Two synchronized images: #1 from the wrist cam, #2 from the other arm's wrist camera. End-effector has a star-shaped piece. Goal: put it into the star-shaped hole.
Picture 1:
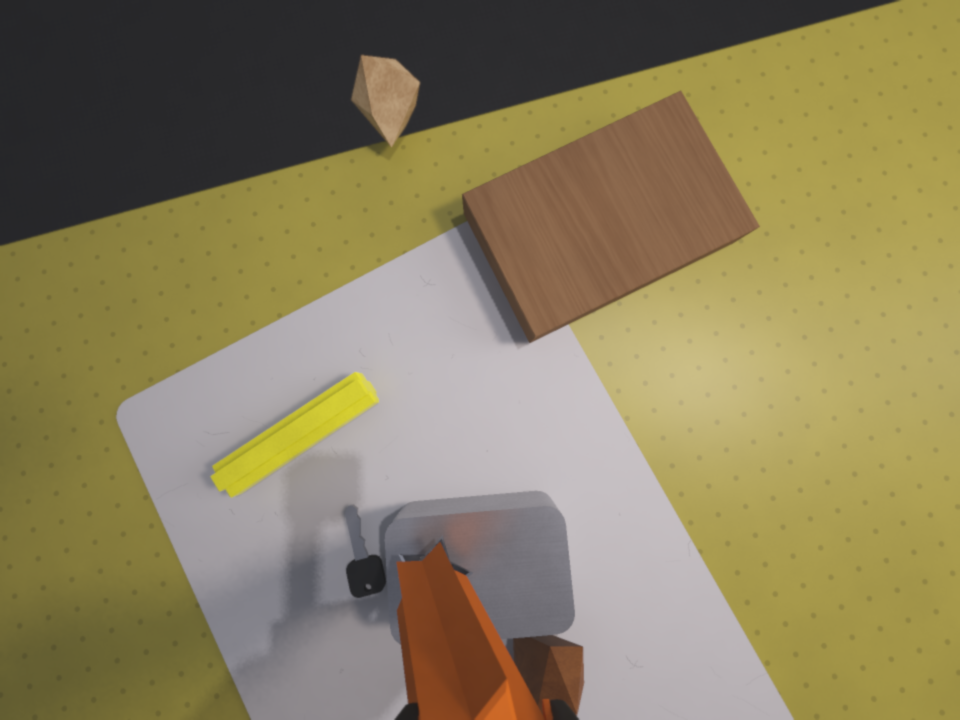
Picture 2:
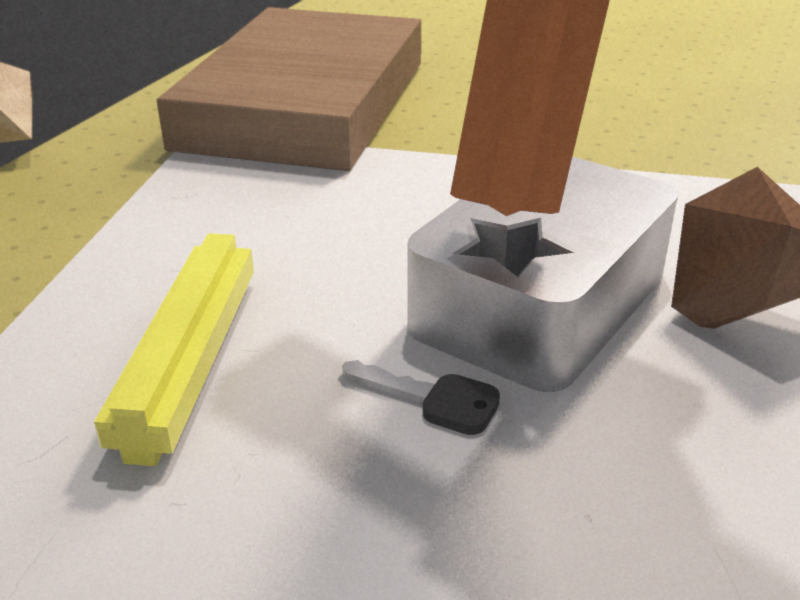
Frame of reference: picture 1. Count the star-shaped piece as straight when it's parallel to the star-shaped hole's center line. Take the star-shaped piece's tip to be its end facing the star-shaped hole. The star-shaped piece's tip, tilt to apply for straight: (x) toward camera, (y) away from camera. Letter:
x

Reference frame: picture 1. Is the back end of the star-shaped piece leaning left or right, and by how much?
Right, 15°

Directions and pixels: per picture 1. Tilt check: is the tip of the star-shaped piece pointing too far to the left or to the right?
left

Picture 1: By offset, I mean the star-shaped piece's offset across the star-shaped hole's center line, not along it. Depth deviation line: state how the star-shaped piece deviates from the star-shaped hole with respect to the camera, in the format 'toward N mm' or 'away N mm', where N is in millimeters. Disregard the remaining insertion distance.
toward 3.5 mm

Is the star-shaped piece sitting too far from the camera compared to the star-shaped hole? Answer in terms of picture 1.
No

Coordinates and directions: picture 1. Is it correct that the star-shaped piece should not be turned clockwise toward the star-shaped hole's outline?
Yes

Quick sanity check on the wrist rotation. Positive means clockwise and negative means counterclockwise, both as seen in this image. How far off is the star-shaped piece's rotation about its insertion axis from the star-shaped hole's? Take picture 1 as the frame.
3°

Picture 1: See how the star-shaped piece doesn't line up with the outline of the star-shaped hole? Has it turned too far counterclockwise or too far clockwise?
clockwise

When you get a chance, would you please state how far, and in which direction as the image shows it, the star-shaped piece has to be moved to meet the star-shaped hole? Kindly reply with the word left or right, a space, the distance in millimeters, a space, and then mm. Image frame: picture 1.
right 1.4 mm

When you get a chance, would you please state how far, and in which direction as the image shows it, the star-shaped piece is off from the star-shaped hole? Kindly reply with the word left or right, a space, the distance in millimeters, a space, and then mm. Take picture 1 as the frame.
left 1.4 mm

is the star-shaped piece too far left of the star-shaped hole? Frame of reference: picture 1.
yes
